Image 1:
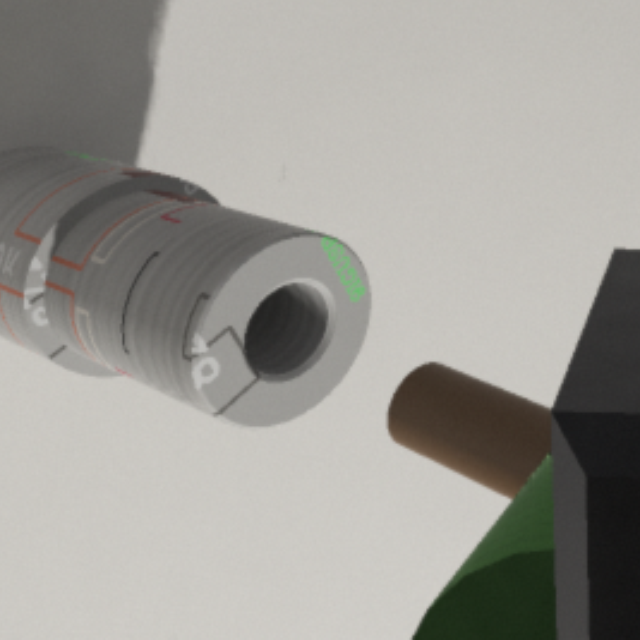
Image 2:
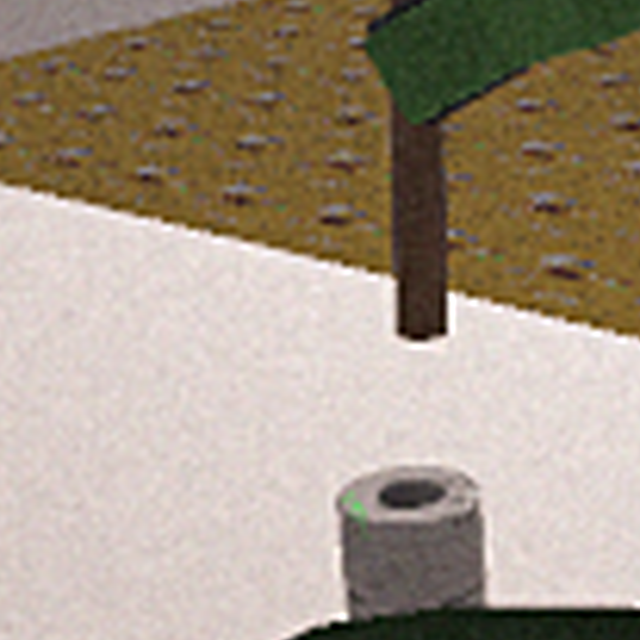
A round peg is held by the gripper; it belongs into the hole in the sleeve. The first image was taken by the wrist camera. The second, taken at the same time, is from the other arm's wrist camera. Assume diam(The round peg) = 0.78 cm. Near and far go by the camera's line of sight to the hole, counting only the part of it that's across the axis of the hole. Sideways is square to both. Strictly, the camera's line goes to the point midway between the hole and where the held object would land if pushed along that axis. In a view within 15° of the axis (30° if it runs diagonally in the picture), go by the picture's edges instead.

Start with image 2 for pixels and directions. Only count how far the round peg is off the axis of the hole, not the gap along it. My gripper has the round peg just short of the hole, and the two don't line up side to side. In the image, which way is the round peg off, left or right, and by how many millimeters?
Right, 4 mm
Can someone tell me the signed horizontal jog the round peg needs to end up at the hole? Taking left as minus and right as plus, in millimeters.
-4 mm
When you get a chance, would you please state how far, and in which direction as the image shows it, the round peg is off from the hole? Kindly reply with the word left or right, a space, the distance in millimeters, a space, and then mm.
right 4 mm
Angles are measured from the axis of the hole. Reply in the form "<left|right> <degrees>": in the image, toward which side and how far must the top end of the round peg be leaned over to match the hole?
left 2
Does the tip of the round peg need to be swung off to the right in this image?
Yes.
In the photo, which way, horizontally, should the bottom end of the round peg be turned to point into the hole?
Right
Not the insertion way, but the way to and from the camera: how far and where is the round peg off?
1 mm too close to the camera
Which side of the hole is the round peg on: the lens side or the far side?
the lens side
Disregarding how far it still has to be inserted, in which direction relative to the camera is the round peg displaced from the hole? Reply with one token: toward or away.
toward
